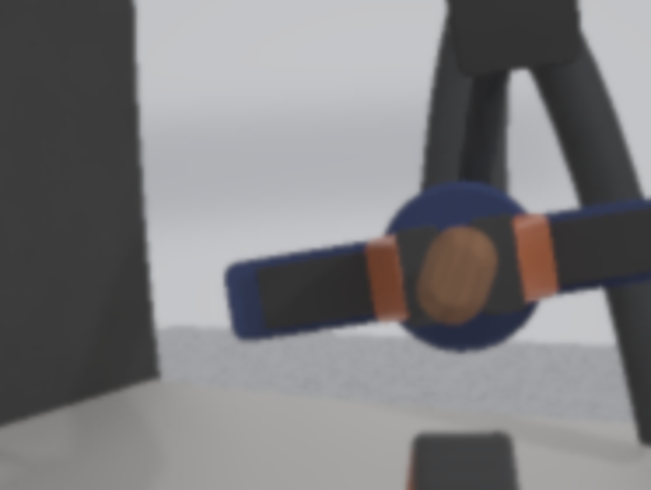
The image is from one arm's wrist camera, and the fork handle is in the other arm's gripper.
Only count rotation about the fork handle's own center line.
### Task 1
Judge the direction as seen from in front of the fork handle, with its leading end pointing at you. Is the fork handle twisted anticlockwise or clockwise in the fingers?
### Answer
clockwise

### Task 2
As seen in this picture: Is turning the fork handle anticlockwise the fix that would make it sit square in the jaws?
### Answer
yes

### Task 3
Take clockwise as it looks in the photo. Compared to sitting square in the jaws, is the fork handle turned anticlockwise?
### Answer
no

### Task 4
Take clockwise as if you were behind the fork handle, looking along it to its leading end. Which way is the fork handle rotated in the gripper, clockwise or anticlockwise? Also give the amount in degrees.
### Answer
anticlockwise, 27.5 degrees
